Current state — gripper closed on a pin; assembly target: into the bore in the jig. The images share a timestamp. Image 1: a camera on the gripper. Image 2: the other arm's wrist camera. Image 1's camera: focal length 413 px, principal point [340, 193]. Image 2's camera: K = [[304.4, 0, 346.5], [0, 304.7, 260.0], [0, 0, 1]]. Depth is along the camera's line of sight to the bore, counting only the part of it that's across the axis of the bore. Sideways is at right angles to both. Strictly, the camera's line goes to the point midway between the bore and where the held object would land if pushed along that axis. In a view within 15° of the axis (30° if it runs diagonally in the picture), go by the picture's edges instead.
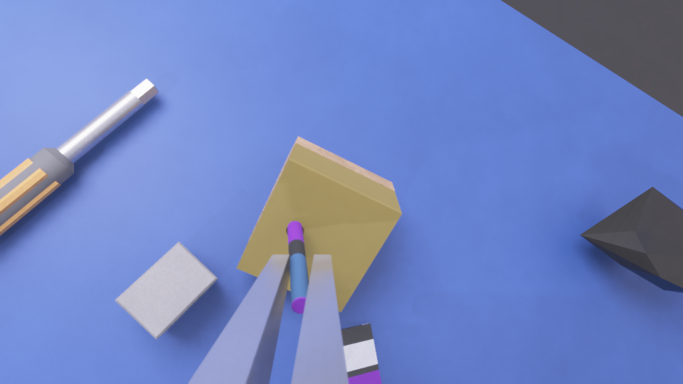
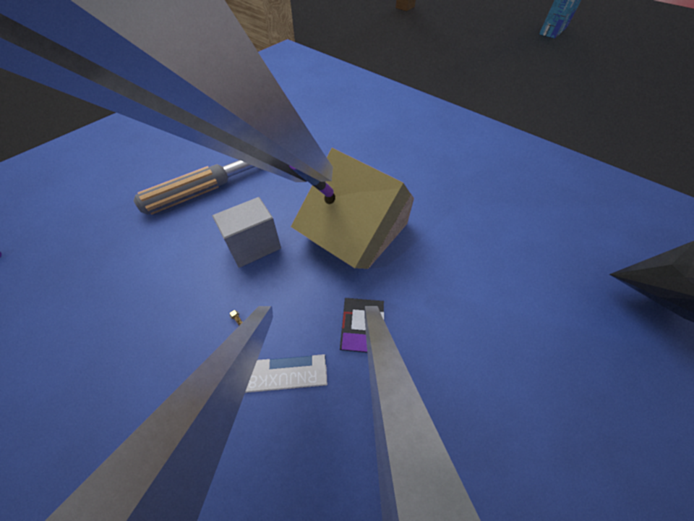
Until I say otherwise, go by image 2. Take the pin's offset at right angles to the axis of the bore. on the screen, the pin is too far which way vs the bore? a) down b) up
b

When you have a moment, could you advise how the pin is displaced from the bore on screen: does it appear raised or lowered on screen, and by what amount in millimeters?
Raised, 2.8 mm

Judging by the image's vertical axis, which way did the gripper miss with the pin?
Up

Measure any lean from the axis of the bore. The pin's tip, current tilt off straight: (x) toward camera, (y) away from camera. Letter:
y
